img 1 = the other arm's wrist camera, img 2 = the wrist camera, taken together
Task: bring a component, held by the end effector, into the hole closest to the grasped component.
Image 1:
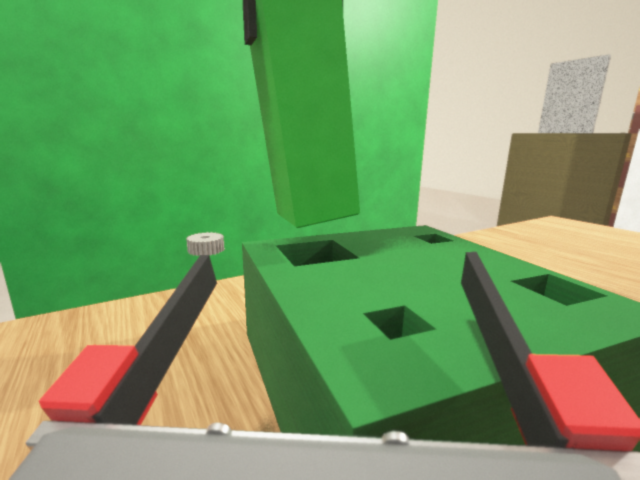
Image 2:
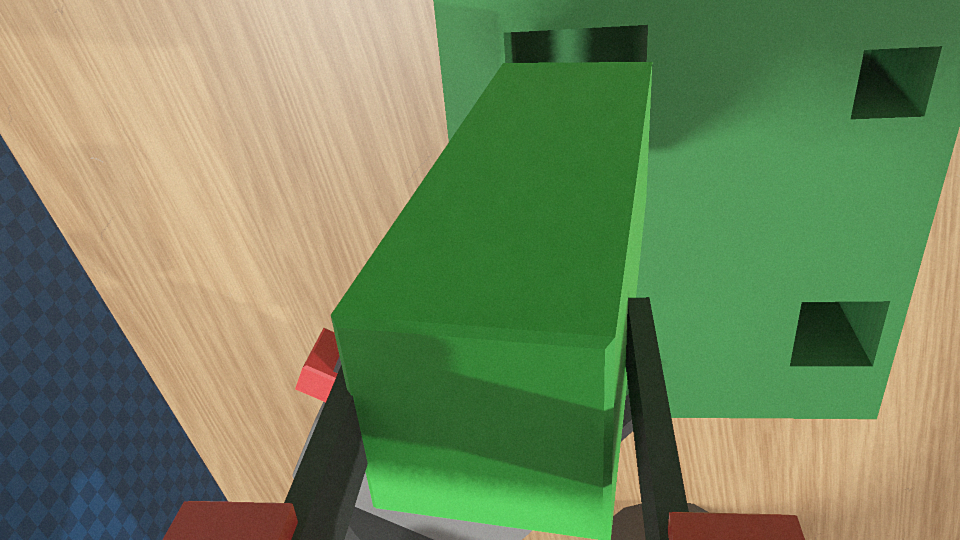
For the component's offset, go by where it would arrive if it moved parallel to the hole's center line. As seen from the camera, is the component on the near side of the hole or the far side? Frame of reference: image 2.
far
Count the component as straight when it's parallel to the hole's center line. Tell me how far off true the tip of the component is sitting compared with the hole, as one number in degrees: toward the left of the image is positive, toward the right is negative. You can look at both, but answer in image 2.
-8°
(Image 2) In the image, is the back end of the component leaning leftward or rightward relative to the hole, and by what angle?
Leftward, 8°
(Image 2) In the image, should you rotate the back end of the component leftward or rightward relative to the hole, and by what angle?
Rightward, 8°
